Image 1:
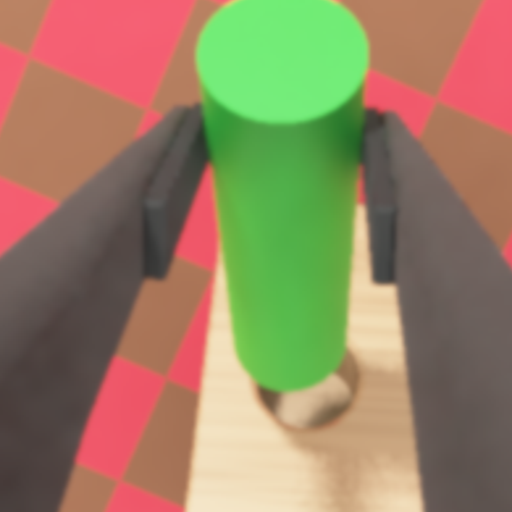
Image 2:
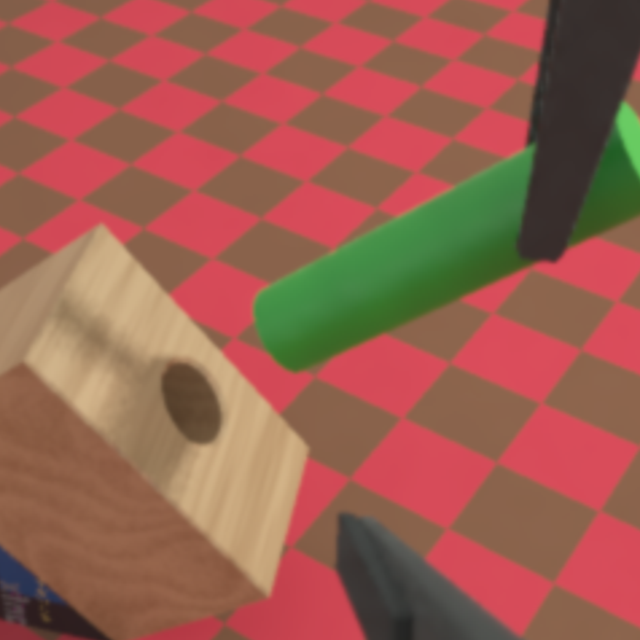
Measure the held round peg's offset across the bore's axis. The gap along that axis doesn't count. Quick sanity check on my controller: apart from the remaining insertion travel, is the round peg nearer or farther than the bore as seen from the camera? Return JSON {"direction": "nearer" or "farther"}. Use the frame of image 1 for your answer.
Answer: {"direction": "nearer"}

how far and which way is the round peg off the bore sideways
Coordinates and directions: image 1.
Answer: 3 mm left

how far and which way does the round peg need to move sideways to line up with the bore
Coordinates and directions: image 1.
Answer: 3 mm right

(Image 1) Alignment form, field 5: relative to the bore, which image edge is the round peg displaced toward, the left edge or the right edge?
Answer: Left edge
